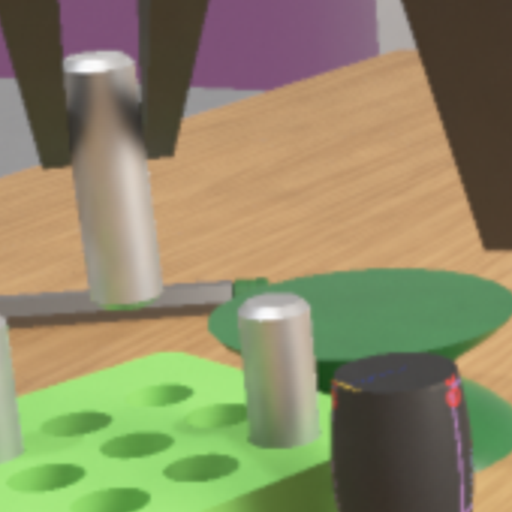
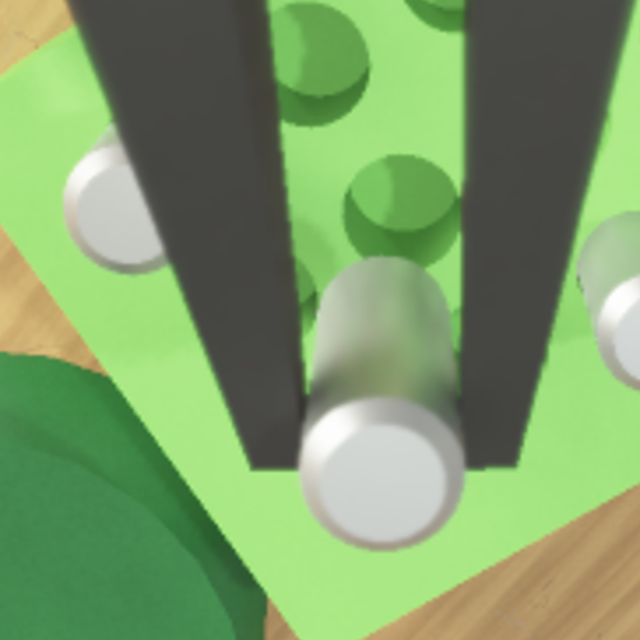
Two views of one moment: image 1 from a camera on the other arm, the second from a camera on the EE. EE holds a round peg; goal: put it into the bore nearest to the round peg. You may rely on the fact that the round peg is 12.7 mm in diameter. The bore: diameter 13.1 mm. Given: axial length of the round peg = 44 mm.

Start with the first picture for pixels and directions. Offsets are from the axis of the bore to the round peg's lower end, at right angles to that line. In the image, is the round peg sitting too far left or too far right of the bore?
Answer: Right
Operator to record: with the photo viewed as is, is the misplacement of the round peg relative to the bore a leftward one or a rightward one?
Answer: Rightward
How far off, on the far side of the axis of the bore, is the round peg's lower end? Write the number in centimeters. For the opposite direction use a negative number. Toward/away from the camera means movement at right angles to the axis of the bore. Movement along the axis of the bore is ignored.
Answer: 0.38
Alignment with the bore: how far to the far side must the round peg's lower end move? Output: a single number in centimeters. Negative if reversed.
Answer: -0.38
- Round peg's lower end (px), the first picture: [128, 302]
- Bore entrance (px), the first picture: [136, 445]
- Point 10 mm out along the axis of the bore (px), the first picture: [130, 392]
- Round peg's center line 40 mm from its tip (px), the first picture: [98, 80]
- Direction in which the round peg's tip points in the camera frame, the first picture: [0.04, 0.95, 0.30]
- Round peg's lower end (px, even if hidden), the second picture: [384, 315]
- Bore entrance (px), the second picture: [402, 213]
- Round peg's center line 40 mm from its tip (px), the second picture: [382, 463]
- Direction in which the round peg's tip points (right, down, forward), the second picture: [-0.04, -0.39, 0.92]
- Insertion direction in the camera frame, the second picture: [-0.02, -0.39, 0.92]
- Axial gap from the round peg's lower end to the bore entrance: 2.56 cm
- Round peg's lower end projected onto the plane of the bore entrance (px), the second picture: [389, 247]
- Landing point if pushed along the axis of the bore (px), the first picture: [143, 436]
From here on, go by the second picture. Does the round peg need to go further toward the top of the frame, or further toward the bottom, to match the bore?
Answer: Further toward the top
